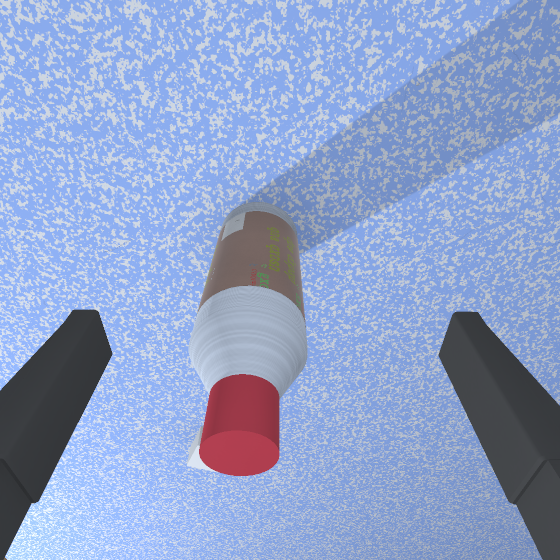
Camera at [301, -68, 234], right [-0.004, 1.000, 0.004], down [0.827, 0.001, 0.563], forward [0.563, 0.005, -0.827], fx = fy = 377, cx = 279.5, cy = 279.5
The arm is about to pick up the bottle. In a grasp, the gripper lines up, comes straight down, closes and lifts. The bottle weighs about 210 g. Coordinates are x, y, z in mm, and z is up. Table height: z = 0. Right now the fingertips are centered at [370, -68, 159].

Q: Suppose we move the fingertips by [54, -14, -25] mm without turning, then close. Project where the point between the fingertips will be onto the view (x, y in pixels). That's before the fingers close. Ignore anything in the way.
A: [240, 391]

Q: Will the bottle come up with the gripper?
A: Yes.

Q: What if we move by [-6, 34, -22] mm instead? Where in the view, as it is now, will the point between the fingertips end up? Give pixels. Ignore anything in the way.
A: [385, 269]

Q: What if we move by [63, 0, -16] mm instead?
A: [276, 422]

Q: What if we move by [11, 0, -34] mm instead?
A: [276, 291]
